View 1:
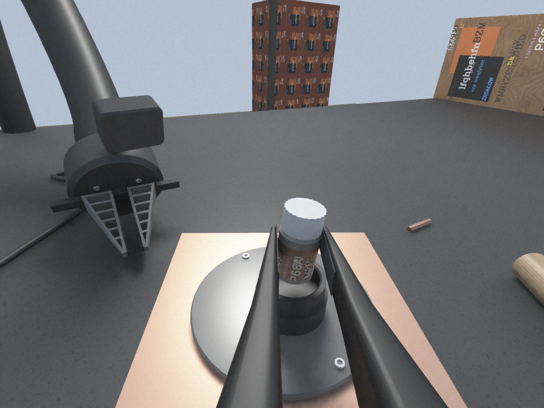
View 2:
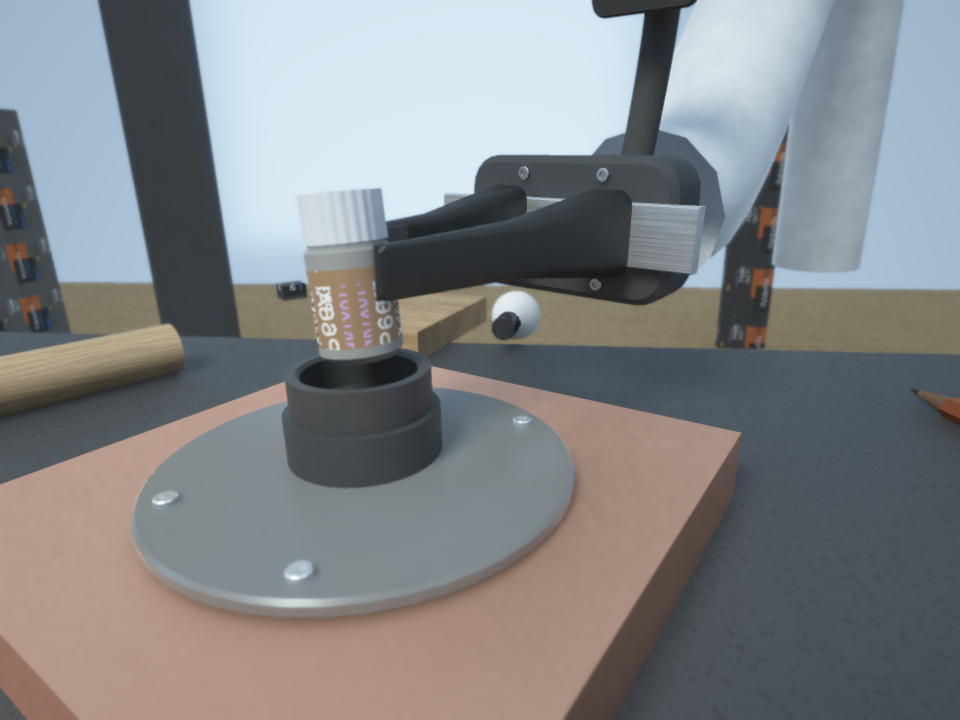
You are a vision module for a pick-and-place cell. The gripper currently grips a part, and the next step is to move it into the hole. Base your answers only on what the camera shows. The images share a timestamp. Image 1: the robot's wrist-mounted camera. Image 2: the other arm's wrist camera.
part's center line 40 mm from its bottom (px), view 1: (304, 211)
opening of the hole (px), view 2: (359, 367)
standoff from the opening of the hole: 3 mm
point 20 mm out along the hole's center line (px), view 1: (295, 246)
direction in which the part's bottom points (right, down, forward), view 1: [-0.12, 0.87, 0.48]
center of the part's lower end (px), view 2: (363, 355)
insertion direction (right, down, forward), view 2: [0.02, 0.95, 0.31]

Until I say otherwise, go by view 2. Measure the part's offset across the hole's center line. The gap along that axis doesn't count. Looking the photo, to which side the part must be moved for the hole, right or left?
Left

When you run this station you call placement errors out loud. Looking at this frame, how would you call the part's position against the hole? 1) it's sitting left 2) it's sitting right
2
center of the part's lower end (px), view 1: (292, 272)

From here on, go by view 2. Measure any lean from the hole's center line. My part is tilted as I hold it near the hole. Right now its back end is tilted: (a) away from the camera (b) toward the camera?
a
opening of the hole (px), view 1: (292, 275)
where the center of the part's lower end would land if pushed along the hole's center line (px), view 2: (364, 366)
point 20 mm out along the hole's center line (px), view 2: (352, 293)
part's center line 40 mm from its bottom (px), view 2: (340, 200)

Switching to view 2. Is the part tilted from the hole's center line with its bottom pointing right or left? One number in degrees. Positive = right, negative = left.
3

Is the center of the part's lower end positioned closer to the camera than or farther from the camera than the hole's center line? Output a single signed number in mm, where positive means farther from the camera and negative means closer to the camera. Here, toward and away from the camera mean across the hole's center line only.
0
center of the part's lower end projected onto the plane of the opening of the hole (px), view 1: (291, 276)

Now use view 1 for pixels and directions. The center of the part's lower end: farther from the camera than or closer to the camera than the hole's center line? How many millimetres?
closer, 1 mm

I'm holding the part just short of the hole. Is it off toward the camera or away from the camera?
It's off toward the camera.
